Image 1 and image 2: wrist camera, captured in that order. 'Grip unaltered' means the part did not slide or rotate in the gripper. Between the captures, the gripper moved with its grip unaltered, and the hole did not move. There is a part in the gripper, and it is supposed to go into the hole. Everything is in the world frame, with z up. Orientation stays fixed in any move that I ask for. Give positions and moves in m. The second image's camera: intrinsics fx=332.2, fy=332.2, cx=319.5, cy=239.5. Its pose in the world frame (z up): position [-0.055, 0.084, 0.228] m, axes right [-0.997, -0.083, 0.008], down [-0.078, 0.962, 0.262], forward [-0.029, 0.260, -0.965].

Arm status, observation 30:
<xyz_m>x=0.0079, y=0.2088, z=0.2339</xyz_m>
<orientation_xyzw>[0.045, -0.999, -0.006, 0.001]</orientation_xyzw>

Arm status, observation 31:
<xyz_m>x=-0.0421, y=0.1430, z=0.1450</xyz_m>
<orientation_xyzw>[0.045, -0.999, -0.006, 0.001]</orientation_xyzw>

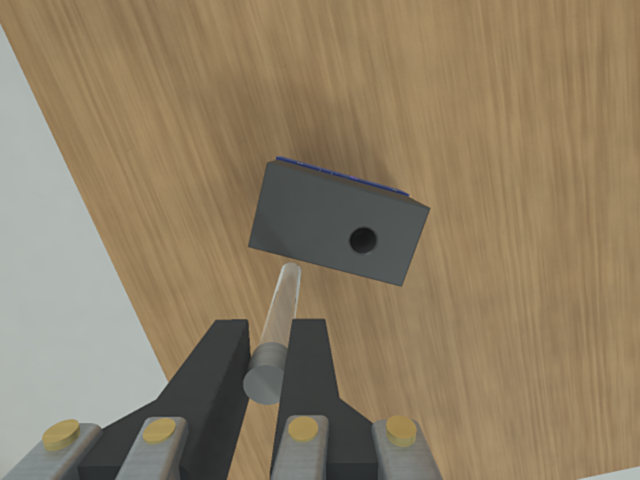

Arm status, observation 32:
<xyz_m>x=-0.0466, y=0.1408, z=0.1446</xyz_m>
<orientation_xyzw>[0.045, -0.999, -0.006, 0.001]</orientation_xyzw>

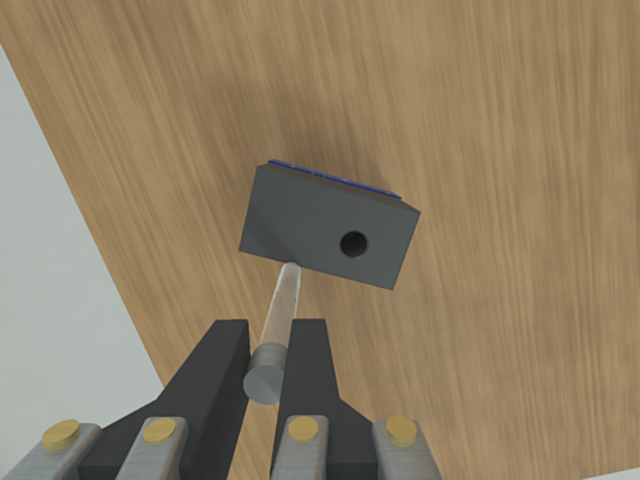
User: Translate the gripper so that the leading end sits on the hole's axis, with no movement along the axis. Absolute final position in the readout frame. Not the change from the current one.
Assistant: x=-0.0765, y=0.1254, z=0.1446
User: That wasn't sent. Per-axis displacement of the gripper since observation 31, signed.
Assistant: x=-0.0045, y=-0.0022, z=-0.0004
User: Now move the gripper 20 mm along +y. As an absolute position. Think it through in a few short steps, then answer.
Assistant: Now at x=-0.0466, y=0.1408, z=0.1446
Move by x=0.0000, y=0.0200, z=0.0000
x: -0.0466 + 0.0000 = -0.0466
y: 0.1408 + 0.0200 = 0.1608
z: 0.1446 + 0.0000 = 0.1446
So: x=-0.0466, y=0.1608, z=0.1446
